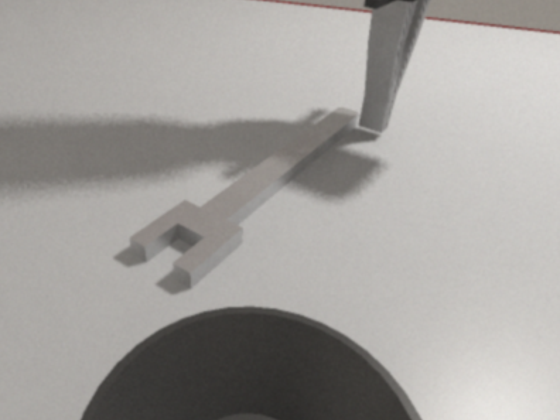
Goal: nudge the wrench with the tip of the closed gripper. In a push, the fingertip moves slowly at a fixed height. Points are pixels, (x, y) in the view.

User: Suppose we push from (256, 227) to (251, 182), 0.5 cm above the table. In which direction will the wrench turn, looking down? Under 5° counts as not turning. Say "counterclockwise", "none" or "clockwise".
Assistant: clockwise
